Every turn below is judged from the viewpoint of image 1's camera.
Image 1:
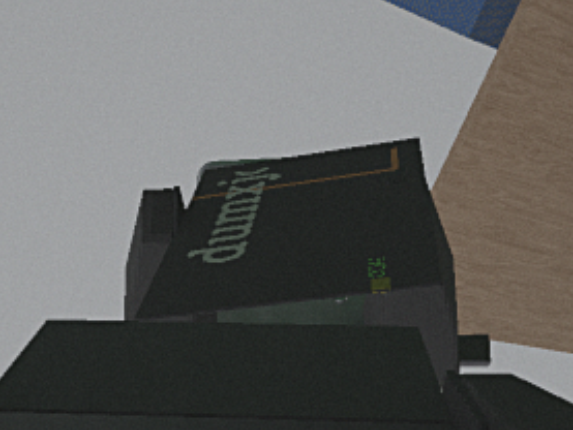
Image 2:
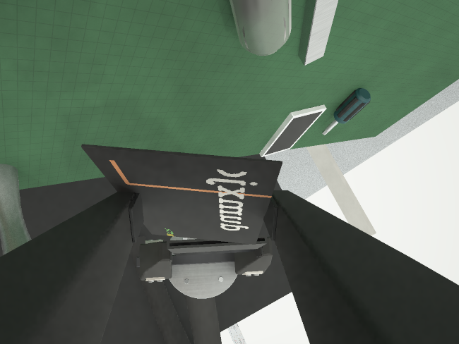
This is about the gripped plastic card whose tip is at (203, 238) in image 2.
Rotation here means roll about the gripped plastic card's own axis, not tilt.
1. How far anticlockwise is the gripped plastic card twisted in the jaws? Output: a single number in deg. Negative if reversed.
7.9
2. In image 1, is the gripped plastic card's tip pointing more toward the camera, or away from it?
toward
